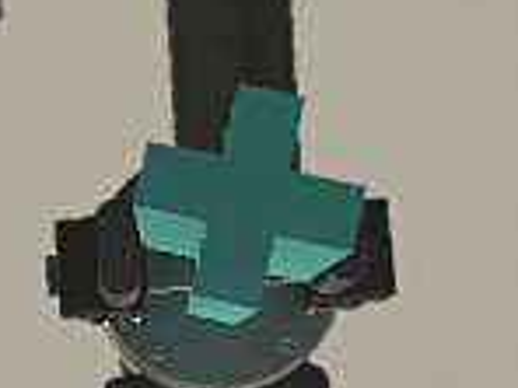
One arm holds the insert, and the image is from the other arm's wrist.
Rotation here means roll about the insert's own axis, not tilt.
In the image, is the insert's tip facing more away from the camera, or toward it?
toward
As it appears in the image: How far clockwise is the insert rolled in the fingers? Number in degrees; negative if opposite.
16.6
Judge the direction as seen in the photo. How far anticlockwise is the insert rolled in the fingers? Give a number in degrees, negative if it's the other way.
-16.6
